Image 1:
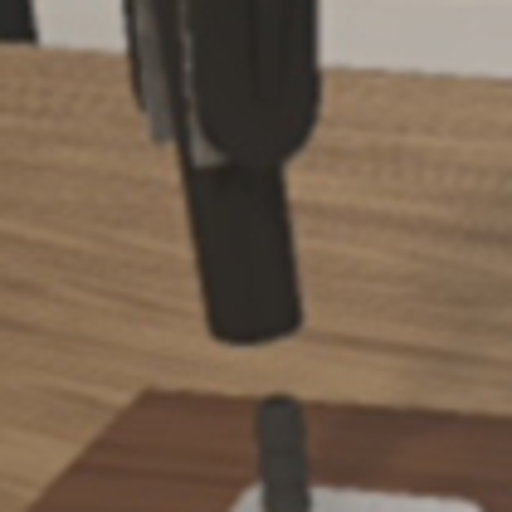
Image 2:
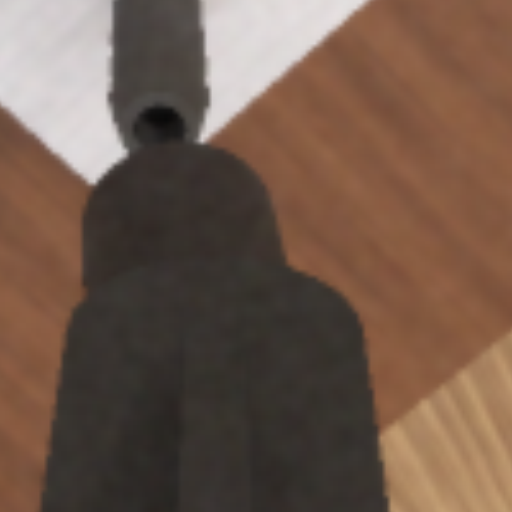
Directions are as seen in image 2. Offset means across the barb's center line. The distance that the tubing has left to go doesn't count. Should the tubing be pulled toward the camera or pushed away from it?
pulled
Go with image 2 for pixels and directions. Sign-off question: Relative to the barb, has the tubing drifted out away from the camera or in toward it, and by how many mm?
Out away from the camera, 2.2 mm
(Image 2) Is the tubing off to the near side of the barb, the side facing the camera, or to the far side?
far
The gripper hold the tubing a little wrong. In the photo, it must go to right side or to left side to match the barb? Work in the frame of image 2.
Left side
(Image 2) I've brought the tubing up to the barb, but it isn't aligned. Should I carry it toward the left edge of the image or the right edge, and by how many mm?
The left edge, 1.2 mm
